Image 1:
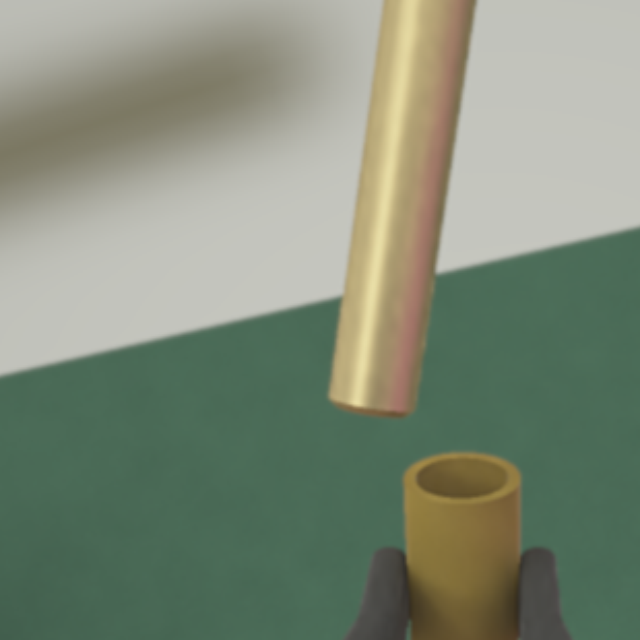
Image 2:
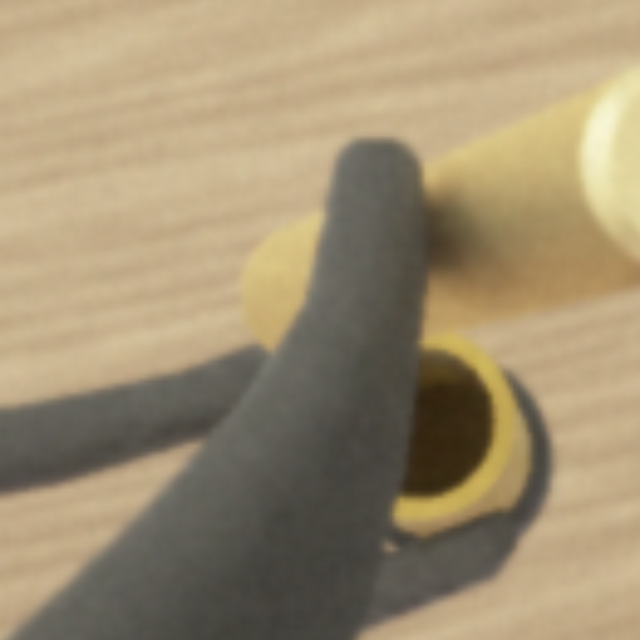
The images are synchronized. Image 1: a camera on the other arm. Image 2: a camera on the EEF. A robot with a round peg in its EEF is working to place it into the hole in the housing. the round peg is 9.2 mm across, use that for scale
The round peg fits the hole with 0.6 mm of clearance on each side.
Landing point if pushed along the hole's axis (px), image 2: (322,312)
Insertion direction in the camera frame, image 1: [0.00, 0.88, 0.48]
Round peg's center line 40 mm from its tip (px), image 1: (428,14)
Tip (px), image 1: (371,410)
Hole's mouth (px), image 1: (462,477)

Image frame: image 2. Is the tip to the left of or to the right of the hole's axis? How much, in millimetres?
Left, 6.7 mm

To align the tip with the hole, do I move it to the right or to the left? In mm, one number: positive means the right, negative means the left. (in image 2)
+6.7
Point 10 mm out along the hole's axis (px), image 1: (460,394)
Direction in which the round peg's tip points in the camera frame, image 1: [-0.16, 0.96, 0.21]

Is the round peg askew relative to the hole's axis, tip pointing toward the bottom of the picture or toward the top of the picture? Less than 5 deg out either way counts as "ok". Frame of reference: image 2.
ok
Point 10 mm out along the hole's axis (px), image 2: (407,409)
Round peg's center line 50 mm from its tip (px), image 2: (522,221)

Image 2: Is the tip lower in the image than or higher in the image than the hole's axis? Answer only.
Higher

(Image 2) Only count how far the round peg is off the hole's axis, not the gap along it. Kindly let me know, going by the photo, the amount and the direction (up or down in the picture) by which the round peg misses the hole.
Up, 7.4 mm
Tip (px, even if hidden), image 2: (307,295)
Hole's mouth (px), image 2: (418,422)
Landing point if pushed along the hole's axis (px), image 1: (375,491)

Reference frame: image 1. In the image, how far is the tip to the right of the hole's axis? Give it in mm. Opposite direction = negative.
-9.6

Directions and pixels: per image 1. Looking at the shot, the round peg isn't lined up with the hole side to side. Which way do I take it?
Right

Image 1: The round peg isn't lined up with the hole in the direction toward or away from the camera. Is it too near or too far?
Too near

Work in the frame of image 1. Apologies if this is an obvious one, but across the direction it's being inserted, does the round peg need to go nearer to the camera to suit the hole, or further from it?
further
